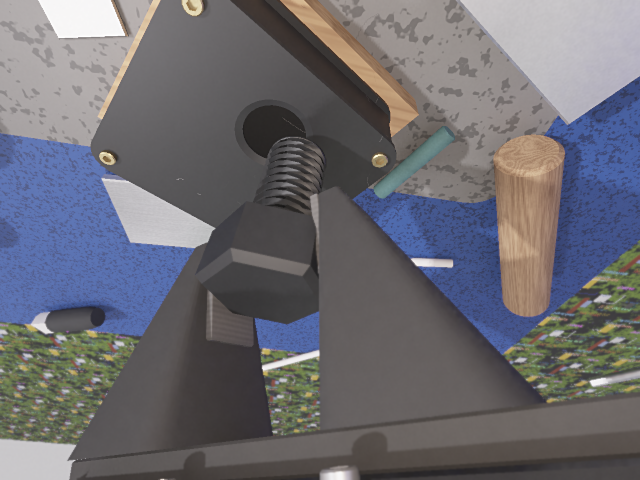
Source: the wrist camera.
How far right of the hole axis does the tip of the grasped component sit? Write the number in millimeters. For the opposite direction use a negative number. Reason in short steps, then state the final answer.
Tip at (298, 158), hole at (274, 136)
Gap along the axis ≈ 4.5 mm
Pushed straight in, it lands at (299, 148)
Its miss has a component of 27.0 px right
Scale that way ≈ 3.67 px/mm
Offset = 27.0 / 3.67 = 7.4 mm
Final answer: 7.4
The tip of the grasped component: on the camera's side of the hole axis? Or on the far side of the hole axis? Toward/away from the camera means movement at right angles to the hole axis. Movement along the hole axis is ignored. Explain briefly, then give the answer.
Tip at (298, 158), hole at (274, 136)
Gap along the axis ≈ 4.5 mm
Pushed straight in, it lands at (299, 148)
Its miss has a component of 6.8 px away from the camera
Scale that way ≈ 3.06 px/mm
Offset = 6.8 / 3.06 = 2.2 mm
Final answer: far side
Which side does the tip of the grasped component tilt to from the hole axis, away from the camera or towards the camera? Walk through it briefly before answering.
If it were straight, the grasped component would be seen about 37° from end-on
It's seen about 41° from end-on
Its back end leans 41 - 37 = 4° away from the camera, so its tip points towards the camera
Final answer: towards
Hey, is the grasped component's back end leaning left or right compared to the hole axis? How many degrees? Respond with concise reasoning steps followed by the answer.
Tip at (298, 158)
30 mm back along its center line: (276, 246)
If it were straight, that would be at (286, 242)
The difference has a component of 9.2 px left
At about 4.57 px/mm, that's 9.2 / 4.57 = 2.0 mm
Its back end leans asin(2.0 / 30) = 4° that way, so its tip points right
Final answer: 4° left
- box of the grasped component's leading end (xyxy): [271, 136, 324, 178]
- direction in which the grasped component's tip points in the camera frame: [0.13, -0.79, 0.61]
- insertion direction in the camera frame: [0.05, -0.75, 0.66]
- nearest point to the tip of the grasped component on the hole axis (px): (271, 146)
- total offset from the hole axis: 7.7 mm
